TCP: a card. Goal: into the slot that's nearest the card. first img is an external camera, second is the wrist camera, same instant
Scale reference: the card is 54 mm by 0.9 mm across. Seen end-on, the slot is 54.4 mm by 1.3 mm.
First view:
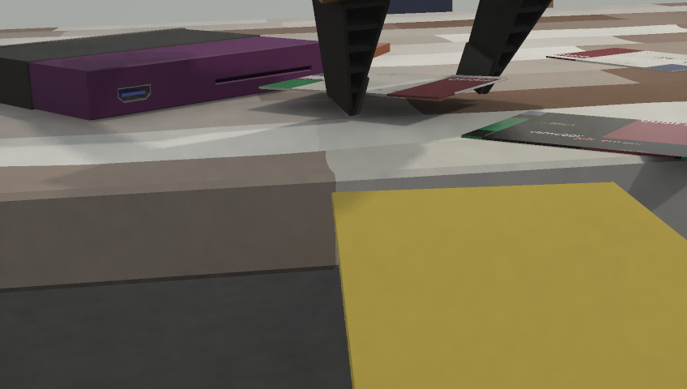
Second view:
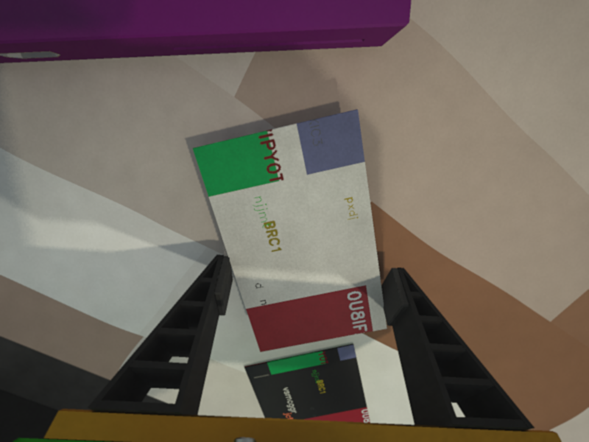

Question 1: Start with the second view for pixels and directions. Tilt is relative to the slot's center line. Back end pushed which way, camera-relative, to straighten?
Away from the camera.
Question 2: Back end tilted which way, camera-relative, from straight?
Toward the camera.
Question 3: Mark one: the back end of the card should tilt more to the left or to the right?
left
